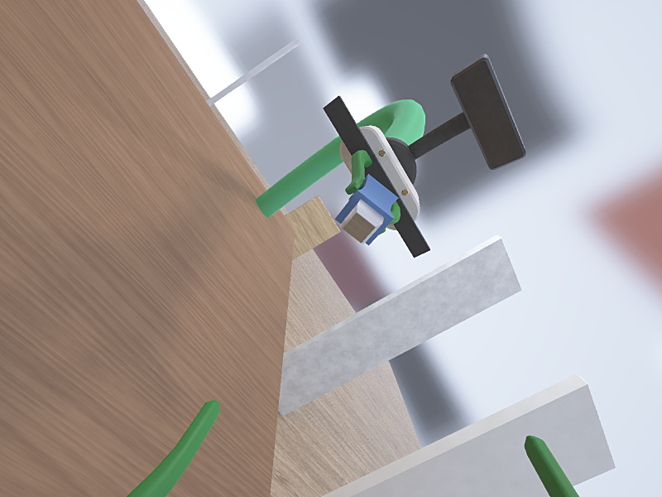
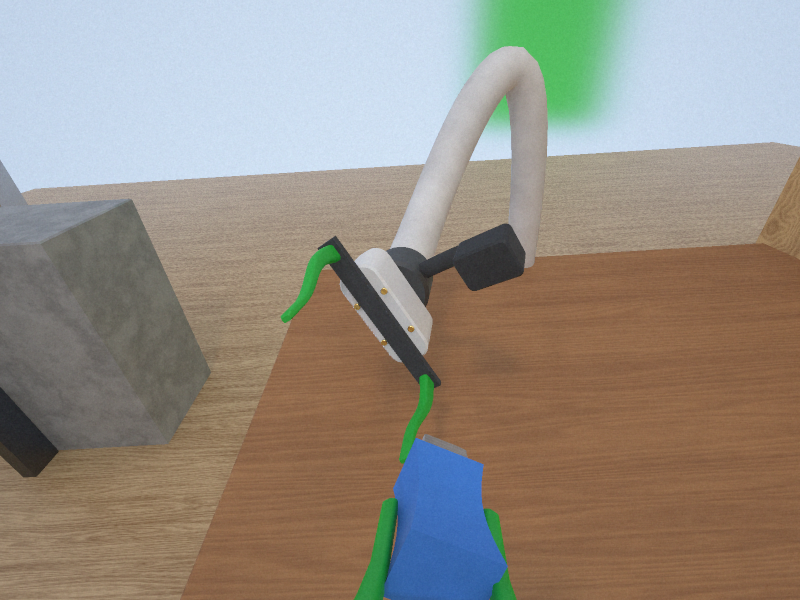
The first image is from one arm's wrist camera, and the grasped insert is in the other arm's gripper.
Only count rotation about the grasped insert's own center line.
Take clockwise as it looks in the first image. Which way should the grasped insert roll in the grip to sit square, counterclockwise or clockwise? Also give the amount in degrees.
20° clockwise
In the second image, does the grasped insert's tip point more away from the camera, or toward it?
away
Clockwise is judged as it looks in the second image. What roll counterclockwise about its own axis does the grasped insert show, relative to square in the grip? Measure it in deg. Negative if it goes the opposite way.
-20
